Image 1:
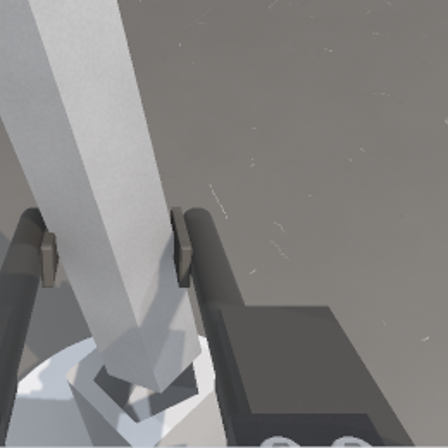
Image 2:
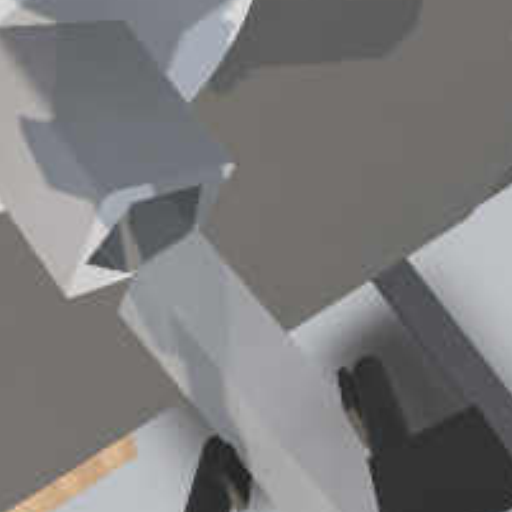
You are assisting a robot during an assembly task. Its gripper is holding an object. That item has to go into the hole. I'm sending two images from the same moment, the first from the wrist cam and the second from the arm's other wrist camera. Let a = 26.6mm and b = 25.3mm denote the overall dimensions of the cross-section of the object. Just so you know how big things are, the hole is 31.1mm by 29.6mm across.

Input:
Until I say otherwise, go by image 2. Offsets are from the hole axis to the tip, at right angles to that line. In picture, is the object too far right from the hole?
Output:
No

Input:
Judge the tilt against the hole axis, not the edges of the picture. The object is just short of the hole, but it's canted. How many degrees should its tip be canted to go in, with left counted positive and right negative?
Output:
-4°

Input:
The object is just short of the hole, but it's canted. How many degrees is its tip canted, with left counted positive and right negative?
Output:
+4°

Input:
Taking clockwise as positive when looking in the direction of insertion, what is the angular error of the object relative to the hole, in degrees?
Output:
-20°

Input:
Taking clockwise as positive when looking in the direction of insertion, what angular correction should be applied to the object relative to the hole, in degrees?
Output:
20°

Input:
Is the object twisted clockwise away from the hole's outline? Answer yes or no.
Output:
No
